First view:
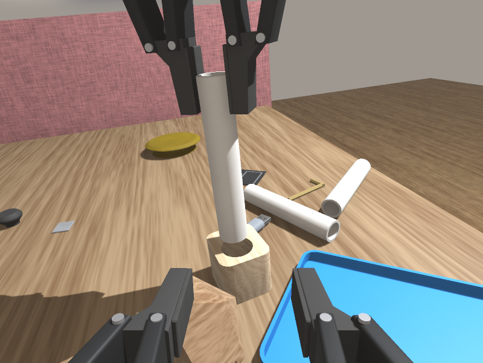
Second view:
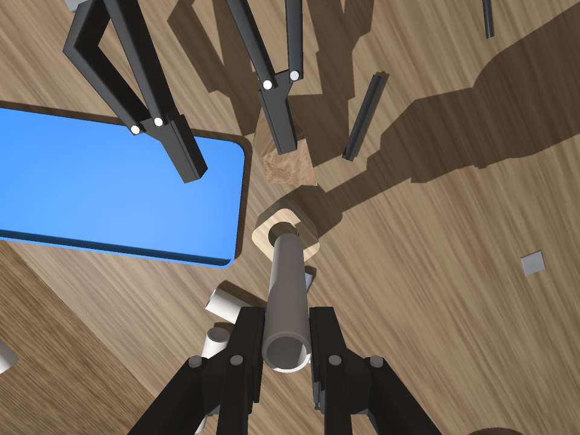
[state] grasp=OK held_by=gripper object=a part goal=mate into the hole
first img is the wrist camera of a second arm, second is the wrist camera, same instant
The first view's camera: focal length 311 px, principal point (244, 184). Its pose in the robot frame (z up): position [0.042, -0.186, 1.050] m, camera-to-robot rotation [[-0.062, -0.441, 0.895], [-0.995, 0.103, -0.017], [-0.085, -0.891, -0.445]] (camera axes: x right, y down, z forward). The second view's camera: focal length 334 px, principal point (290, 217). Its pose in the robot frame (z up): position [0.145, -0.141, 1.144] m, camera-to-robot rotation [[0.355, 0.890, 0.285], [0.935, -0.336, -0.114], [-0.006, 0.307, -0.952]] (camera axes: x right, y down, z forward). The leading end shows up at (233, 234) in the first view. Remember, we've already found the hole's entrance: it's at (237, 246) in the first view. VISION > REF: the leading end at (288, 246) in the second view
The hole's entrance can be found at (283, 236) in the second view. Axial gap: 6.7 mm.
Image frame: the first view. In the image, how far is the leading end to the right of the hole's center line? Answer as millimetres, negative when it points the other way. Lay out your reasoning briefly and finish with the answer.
Leading end at (233, 234), hole at (237, 246)
Gap along the axis ≈ 6.7 mm
Pushed straight in, it lands at (234, 241)
Its miss has a component of 1.8 px to the left
Scale that way ≈ 1.33 px/mm
Offset = 1.8 / 1.33 = 1.4 mm
Answer: -1.4
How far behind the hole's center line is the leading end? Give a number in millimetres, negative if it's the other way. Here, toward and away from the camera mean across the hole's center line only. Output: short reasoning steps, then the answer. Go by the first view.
The first view: leading end at (233, 234), hole at (237, 246)
The second view: leading end at (288, 246), hole at (283, 236)
Let g be the gap along the axis, d the offset away from the first view's camera, and s the offset to the right in the first view
s ≈ -1.4 mm
In the first view it looks 9.2 mm out along the axis: 0.79 g + 0.61 d = 9.2
In the second view it looks 7.2 mm out along the axis: 0.36 g + 0.83 d + 0.42 s = 7.2
Solving: g = 6.6 mm, d = 6.5 mm
Answer: 6.5
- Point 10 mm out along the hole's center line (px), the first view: (235, 235)
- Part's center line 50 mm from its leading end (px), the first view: (226, 174)
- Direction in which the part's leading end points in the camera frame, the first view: [0.09, 0.89, 0.44]
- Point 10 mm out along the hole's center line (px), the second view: (283, 241)
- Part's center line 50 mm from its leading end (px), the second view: (288, 278)
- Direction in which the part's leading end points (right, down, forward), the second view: [0.00, -0.31, 0.95]
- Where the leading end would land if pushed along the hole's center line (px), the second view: (288, 243)
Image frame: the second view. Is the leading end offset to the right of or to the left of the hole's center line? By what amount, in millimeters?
Right, 4.1 mm
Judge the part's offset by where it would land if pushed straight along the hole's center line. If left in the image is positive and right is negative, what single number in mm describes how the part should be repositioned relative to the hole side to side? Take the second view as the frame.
+4.1 mm
